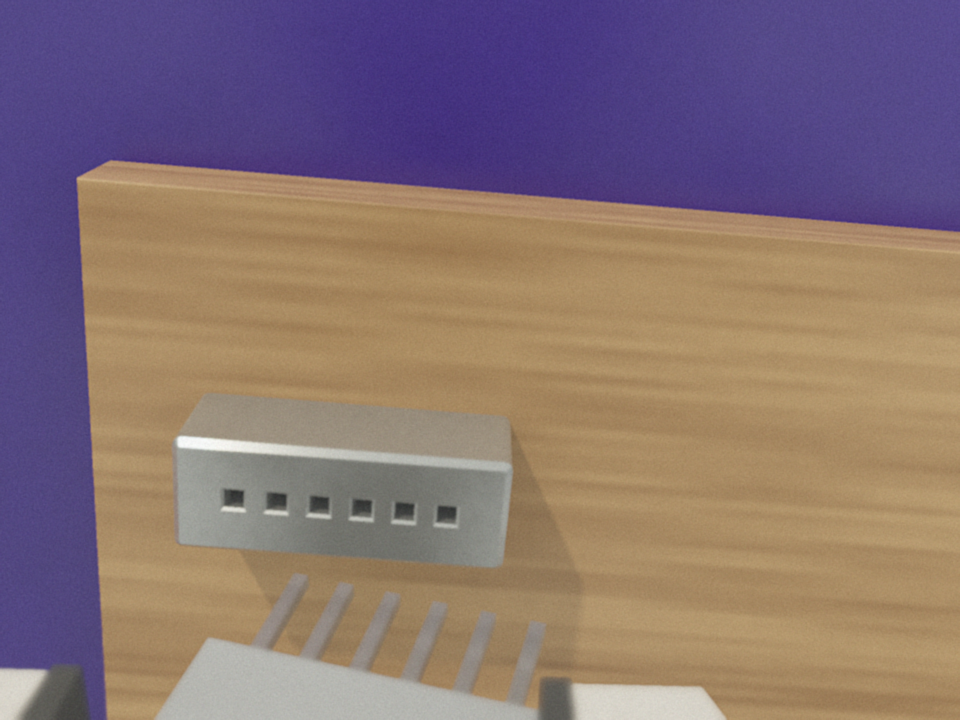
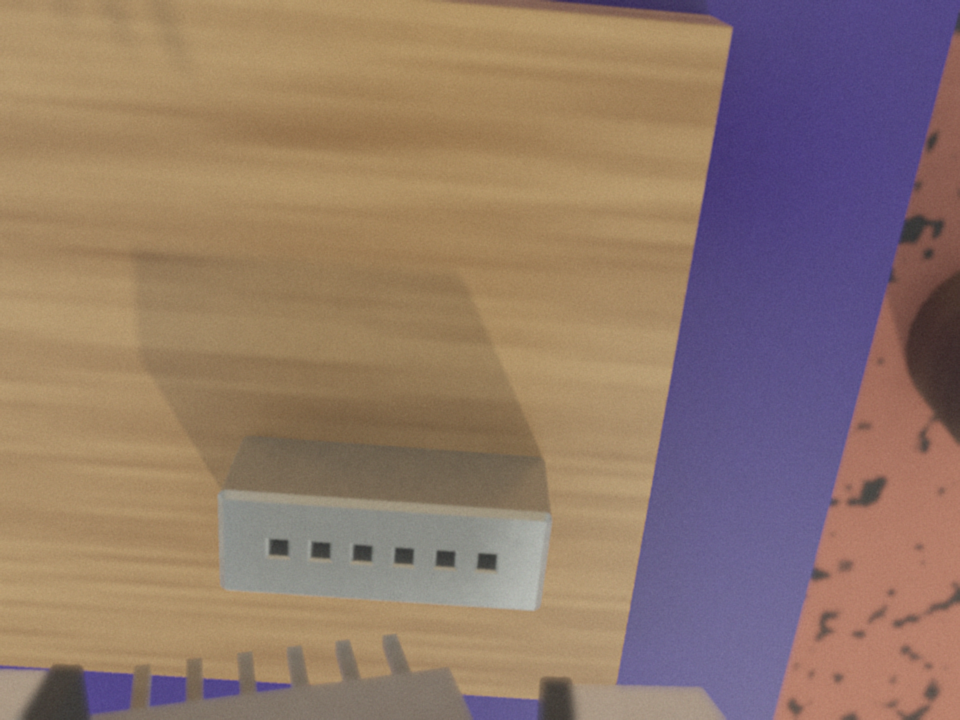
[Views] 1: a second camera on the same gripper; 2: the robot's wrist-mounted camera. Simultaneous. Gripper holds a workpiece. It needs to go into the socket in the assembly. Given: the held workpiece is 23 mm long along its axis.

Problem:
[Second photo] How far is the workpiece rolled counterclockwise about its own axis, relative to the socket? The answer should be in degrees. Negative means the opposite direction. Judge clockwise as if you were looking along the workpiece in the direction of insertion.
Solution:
+3

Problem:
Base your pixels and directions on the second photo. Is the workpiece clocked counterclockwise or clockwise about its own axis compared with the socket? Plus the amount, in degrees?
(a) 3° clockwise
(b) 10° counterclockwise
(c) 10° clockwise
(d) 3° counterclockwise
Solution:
d

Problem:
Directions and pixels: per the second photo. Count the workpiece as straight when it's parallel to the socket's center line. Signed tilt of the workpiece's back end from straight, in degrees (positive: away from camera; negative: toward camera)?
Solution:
-14°

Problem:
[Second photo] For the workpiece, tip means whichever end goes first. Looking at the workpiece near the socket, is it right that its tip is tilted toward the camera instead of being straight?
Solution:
No

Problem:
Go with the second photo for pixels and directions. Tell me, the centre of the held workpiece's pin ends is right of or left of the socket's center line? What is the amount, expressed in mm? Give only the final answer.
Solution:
5.1 mm left

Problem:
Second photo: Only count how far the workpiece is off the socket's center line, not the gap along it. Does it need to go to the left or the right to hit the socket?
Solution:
right
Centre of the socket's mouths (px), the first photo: (340, 508)
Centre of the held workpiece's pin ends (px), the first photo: (416, 603)
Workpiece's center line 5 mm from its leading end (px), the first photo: (383, 677)
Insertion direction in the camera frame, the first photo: [0.00, -0.36, 0.93]
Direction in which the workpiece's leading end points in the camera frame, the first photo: [0.26, -0.51, 0.82]
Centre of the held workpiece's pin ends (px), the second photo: (269, 655)
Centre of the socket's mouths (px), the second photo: (383, 556)
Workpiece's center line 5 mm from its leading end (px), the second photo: (277, 707)
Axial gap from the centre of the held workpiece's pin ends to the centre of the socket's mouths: 9.4 mm
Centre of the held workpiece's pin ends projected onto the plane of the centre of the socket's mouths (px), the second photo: (298, 552)
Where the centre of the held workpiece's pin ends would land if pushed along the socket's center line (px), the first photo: (426, 512)
